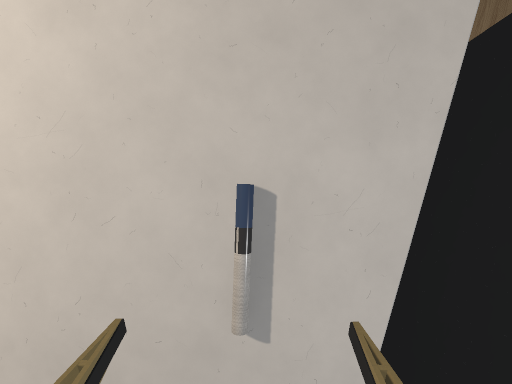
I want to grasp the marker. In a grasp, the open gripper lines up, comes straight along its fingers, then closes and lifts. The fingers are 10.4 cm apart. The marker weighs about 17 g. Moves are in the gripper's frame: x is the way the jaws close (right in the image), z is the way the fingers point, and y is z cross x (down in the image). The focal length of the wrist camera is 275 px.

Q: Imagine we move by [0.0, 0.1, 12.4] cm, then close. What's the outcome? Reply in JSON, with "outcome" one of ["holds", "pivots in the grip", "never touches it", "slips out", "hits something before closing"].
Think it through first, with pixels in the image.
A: Open fingertips: [189, 210] and [306, 211]
Their height above the table: 2.2 cm
Way in: clear.
Between the pads: nothing. They close 0.5 cm short of it.
Answer: {"outcome": "never touches it"}

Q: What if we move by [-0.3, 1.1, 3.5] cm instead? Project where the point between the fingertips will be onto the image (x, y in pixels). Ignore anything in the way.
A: [236, 291]

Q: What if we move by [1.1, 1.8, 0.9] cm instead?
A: [260, 336]

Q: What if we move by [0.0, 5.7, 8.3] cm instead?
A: [246, 294]

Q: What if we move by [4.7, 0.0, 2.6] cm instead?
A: [325, 287]

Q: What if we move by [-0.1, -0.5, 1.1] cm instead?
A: [237, 300]

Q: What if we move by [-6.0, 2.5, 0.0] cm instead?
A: [119, 362]

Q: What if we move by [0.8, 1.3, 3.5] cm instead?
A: [256, 294]

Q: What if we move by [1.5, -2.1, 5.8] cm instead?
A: [267, 225]
